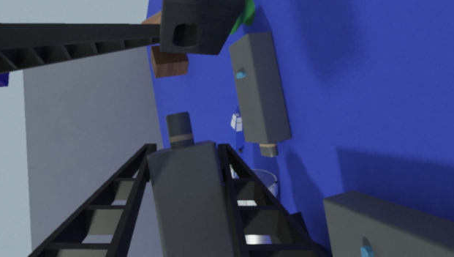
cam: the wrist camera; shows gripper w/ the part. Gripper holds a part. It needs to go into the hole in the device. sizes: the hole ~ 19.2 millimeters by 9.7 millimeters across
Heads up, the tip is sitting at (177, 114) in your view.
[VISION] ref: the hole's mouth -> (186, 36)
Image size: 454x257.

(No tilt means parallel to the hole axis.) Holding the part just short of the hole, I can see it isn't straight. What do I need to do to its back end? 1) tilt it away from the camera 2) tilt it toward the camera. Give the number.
2
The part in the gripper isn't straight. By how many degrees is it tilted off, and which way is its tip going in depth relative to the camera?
9°, tip toward the camera
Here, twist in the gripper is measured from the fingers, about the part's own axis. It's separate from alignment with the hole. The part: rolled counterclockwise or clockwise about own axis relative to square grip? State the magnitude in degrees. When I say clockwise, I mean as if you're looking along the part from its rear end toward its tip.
clockwise, 1°
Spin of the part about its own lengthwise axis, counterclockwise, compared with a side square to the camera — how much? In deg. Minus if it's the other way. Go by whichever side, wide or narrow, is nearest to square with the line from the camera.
+2
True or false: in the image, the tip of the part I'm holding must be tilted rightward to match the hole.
True
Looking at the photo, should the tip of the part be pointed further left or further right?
It should be pointed further right.
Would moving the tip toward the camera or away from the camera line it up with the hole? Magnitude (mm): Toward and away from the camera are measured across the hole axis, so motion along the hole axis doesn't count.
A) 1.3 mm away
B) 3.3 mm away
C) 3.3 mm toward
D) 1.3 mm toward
B
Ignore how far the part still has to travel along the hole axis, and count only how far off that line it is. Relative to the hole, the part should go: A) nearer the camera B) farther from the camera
B
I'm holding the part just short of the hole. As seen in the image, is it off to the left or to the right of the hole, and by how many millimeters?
To the left, 2.6 mm
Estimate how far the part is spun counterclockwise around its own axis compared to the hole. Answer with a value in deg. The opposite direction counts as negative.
+9
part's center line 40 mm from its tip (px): (200, 242)
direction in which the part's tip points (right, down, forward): [-0.18, -0.97, 0.16]
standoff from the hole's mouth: 30.7 mm
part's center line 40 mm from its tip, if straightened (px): (174, 251)
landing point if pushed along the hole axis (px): (179, 31)
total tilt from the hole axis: 15°
